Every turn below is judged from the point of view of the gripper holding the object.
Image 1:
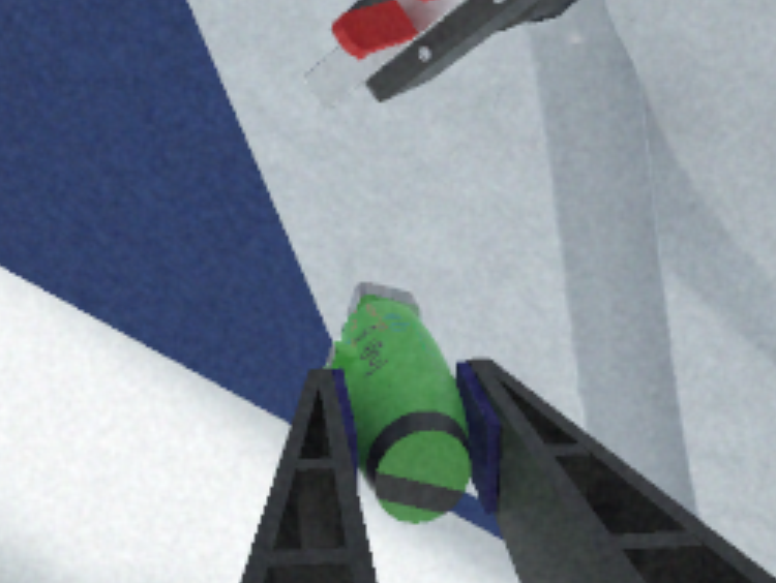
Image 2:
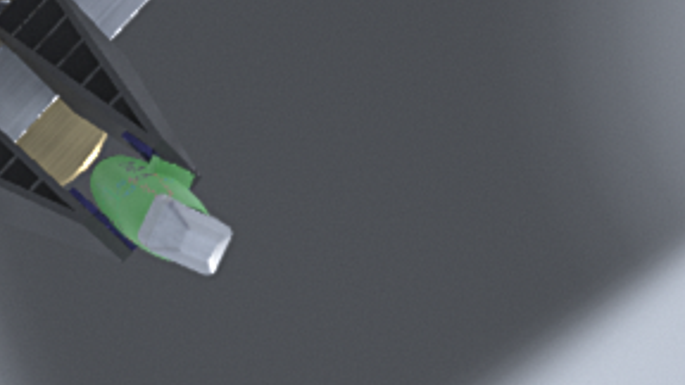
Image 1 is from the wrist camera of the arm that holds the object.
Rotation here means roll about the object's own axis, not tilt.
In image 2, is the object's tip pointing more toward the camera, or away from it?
toward
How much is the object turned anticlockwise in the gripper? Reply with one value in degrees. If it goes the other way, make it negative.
-18
